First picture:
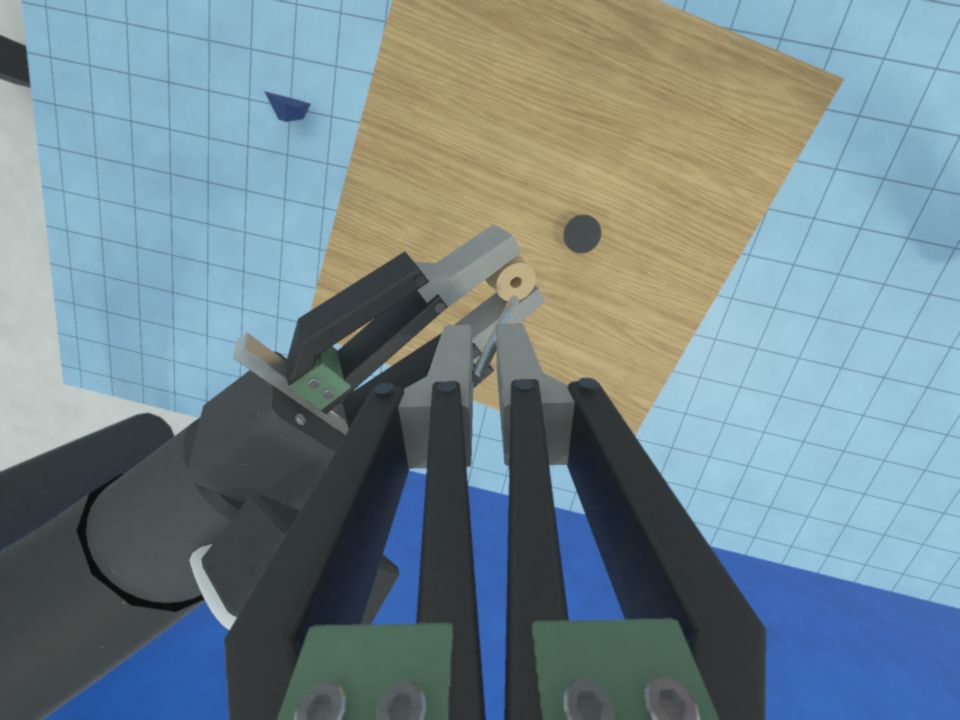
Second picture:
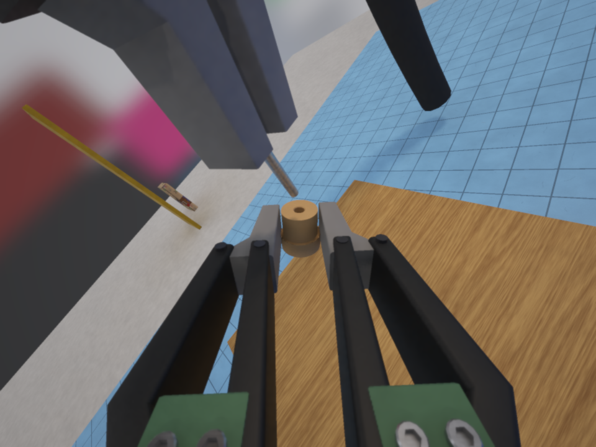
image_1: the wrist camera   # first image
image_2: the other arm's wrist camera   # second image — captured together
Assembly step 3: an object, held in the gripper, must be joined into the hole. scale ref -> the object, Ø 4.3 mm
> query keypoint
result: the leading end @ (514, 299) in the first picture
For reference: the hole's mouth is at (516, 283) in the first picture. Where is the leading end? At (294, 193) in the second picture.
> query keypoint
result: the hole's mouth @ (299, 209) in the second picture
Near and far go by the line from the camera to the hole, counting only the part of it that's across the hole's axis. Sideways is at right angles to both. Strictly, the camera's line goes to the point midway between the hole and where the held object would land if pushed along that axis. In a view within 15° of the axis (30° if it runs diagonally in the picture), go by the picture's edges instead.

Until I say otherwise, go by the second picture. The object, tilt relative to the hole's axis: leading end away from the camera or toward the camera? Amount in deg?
28 degrees away
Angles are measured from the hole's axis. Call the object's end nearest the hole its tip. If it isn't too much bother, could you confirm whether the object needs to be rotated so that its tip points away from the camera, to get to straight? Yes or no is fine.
No
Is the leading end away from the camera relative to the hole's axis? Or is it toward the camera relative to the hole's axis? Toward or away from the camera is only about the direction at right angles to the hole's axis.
Toward
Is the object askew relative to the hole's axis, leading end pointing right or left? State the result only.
Right
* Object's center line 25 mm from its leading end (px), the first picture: (500, 327)
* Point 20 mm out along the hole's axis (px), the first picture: (533, 304)
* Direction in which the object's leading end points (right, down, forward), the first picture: [0.28, -0.56, 0.78]
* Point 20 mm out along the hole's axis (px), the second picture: (297, 173)
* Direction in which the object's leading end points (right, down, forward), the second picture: [0.33, 0.38, 0.86]
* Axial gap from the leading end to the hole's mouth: 12.6 mm
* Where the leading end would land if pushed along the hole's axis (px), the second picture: (295, 215)
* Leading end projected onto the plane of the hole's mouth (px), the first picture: (504, 286)
